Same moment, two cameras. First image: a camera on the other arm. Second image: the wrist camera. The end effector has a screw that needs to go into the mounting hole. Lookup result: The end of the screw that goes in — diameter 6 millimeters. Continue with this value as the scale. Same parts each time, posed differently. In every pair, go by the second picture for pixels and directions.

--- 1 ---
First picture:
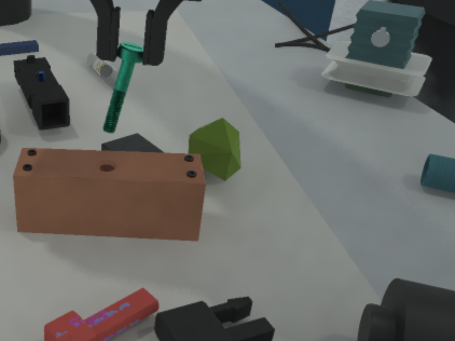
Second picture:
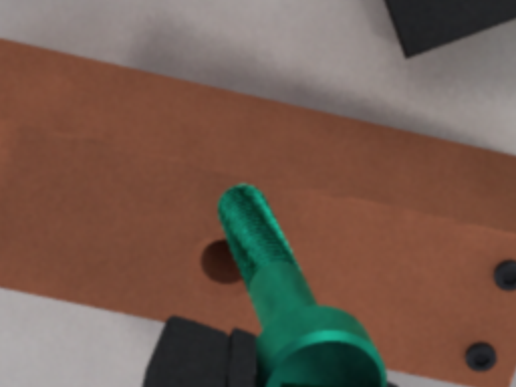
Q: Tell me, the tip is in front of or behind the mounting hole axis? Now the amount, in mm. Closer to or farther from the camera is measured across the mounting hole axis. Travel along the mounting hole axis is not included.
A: 13 mm in front
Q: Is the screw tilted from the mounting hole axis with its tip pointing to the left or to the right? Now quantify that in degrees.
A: 14 degrees left
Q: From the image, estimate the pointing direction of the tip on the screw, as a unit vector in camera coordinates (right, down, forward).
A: [-0.21, -0.40, 0.89]

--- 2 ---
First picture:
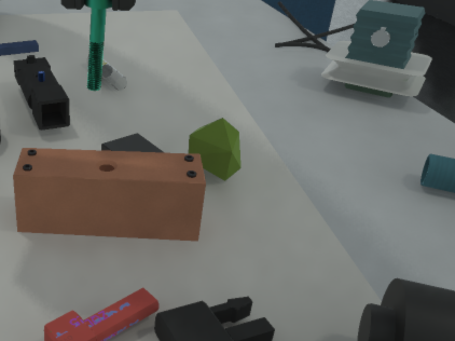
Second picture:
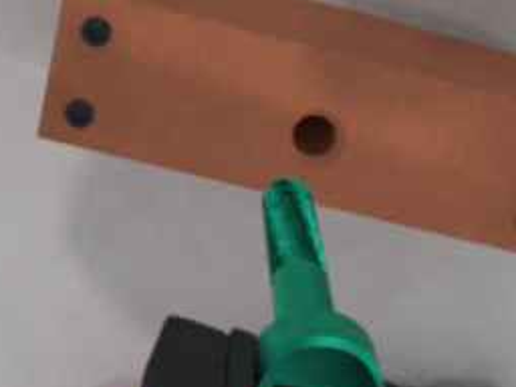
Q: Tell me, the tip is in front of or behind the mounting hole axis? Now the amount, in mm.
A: 6 mm in front
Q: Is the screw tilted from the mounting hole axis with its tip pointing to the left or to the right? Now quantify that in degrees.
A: 2 degrees left
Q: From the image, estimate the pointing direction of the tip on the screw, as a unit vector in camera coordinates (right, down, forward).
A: [-0.07, -0.43, 0.90]
